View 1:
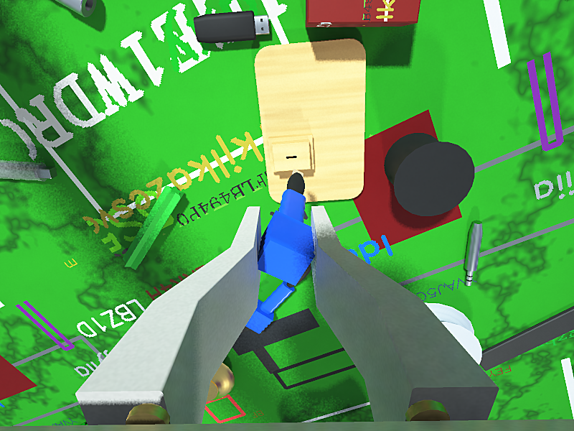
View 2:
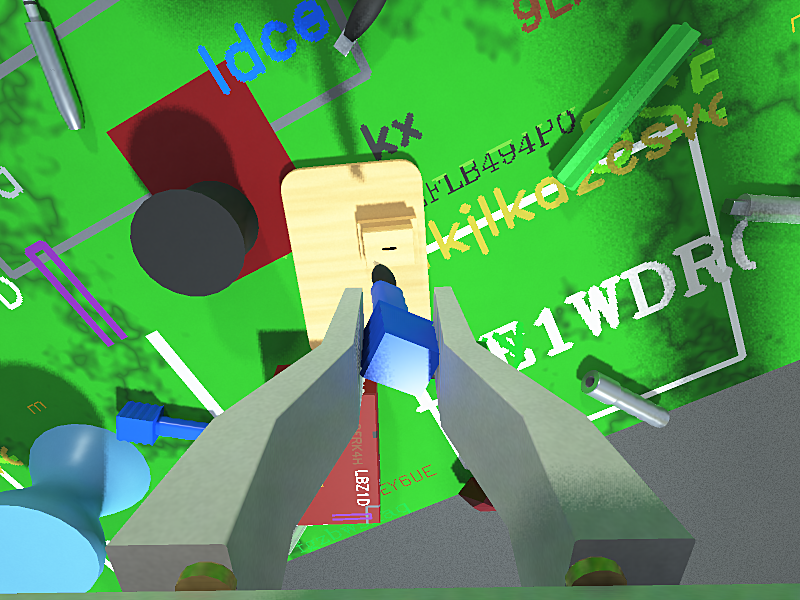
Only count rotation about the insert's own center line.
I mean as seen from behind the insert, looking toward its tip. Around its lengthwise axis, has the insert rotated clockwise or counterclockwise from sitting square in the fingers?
Clockwise
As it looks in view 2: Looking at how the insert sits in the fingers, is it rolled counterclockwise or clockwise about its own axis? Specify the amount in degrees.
26° clockwise
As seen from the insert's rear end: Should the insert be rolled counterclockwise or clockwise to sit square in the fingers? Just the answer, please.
Counterclockwise
